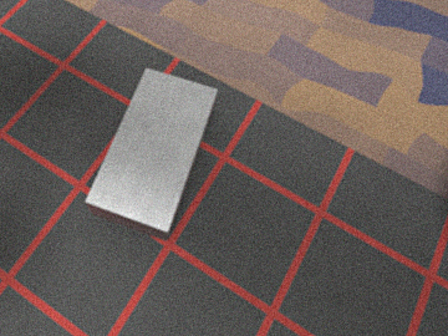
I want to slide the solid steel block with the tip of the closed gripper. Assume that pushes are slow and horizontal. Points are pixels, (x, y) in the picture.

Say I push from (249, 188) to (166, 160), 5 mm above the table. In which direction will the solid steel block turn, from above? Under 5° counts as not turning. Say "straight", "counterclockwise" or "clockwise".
straight
